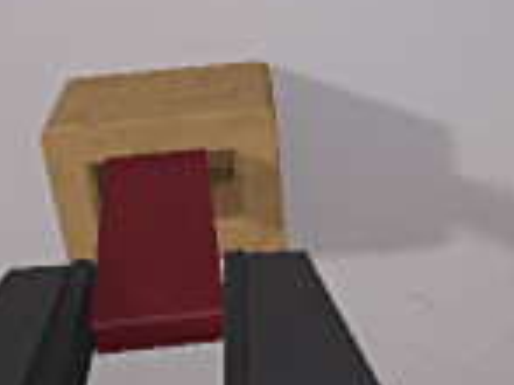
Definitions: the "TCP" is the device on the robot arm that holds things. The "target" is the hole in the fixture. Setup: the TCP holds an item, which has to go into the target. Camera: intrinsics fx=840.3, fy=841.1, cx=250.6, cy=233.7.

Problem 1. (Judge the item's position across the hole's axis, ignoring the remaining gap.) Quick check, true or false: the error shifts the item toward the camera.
True
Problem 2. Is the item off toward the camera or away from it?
toward
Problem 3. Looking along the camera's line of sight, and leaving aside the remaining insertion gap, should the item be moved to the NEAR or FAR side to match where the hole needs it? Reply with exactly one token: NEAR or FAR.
FAR
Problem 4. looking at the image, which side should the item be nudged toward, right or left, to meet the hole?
right
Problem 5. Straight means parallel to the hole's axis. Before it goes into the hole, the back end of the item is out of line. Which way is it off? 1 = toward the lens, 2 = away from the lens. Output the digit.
2
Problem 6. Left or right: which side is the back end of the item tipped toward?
Right
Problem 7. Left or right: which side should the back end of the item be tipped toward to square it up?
Left
